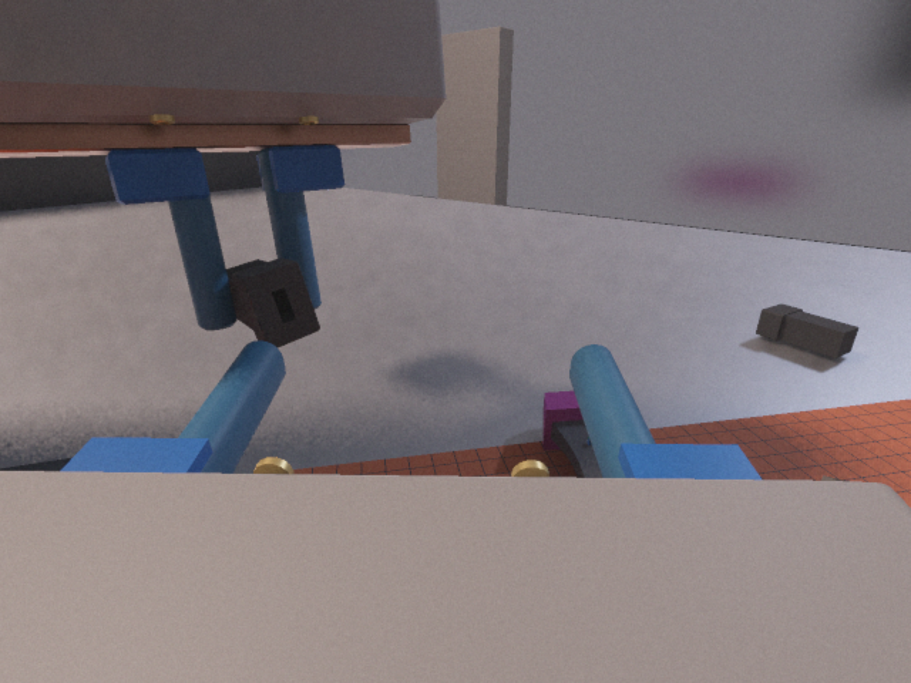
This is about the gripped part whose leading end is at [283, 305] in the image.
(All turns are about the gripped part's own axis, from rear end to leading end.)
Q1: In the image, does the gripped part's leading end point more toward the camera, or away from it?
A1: toward
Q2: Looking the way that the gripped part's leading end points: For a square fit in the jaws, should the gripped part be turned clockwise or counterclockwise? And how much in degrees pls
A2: counterclockwise, 10°
